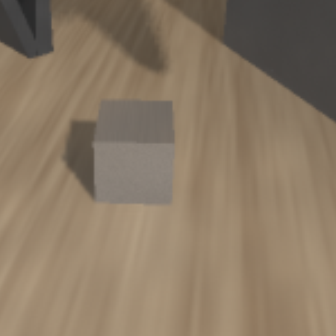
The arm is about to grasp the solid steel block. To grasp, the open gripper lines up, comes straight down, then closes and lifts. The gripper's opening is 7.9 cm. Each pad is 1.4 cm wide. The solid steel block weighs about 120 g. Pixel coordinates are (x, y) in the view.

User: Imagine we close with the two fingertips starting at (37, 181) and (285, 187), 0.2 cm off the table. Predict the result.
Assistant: It's held firmly, and lifts cleanly.
